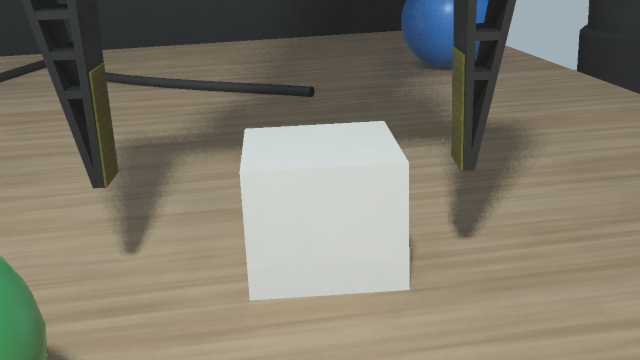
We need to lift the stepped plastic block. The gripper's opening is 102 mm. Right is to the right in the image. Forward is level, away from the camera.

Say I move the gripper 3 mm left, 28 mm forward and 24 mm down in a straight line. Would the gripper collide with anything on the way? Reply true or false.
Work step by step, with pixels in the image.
Path of the gripper's tip: [284, 171] to [284, 212]
Height above the table: 32 mm to 9 mm
Nothing is in the way.
Answer: false
